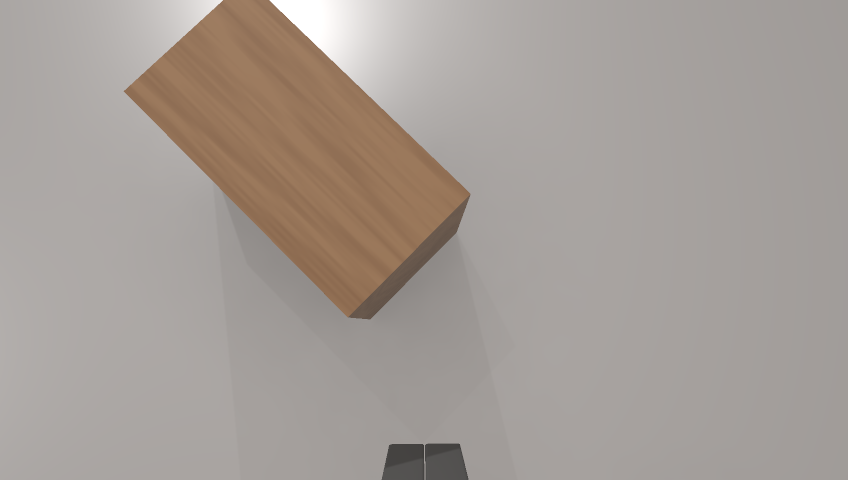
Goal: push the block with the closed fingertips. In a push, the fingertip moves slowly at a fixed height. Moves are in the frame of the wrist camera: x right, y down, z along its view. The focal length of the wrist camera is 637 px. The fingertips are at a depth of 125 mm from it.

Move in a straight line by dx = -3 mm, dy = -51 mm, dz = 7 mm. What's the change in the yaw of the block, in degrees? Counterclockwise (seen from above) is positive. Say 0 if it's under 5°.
20

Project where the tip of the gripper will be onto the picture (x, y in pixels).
(411, 212)

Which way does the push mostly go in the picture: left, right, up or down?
up

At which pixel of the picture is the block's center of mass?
(317, 173)

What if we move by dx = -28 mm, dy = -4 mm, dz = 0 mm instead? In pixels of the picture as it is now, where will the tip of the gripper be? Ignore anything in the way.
(283, 449)

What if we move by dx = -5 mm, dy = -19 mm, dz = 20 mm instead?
(400, 356)

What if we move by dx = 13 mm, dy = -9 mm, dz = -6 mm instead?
(494, 433)

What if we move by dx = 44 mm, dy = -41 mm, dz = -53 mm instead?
(809, 283)

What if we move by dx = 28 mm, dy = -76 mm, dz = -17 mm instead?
(587, 62)
